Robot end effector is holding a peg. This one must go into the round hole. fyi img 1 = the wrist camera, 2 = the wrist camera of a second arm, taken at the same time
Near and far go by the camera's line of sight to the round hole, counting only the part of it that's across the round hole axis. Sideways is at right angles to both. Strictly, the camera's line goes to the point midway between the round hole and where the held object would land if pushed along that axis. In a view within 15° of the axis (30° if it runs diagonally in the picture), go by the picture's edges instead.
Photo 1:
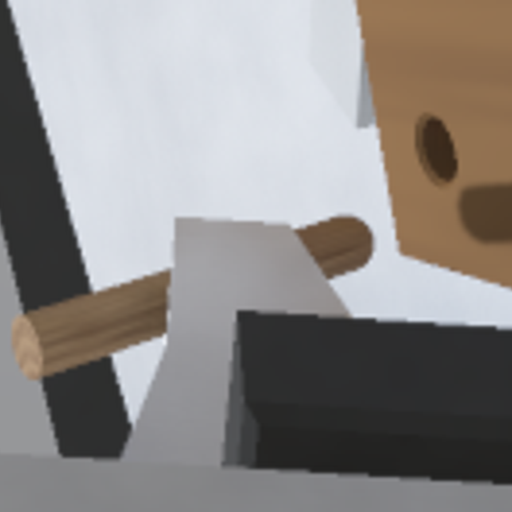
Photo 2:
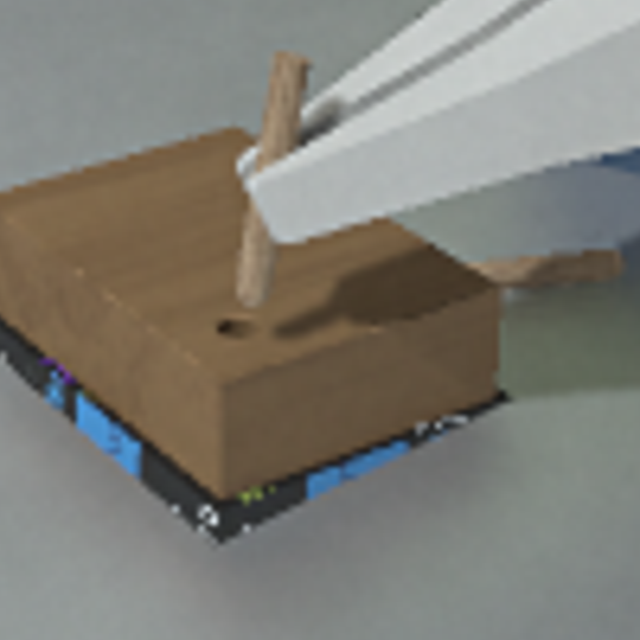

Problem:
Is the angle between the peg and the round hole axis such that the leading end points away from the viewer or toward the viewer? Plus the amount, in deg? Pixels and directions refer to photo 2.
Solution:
7° toward
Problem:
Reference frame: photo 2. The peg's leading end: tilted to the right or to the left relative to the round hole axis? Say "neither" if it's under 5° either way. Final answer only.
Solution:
Left
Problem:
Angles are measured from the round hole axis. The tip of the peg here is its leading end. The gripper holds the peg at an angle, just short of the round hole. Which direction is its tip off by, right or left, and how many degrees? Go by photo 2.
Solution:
Left, 8 degrees
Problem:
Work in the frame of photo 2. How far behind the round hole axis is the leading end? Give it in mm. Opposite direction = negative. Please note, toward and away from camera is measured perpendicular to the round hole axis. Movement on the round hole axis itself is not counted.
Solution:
-6.9
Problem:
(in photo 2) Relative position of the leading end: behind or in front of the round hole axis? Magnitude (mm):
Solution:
6.9 mm in front
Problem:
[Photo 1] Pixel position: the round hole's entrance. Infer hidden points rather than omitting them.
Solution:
(435, 150)
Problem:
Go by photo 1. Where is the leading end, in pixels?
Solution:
(367, 236)
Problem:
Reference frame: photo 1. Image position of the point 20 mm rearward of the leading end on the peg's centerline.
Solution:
(190, 294)
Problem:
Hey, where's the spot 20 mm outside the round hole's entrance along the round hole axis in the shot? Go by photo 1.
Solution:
(243, 199)
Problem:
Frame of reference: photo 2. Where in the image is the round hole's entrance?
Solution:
(239, 325)
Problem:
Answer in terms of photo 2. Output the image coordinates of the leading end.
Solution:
(251, 305)
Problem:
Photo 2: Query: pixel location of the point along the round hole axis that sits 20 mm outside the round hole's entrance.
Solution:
(239, 200)
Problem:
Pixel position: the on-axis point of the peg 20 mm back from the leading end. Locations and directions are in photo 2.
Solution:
(273, 170)
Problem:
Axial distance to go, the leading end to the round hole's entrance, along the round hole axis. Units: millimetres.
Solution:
7.2 mm
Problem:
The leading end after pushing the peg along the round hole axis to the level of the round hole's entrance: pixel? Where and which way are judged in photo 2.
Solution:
(250, 350)
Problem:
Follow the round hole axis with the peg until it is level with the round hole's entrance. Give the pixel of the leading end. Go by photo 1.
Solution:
(433, 218)
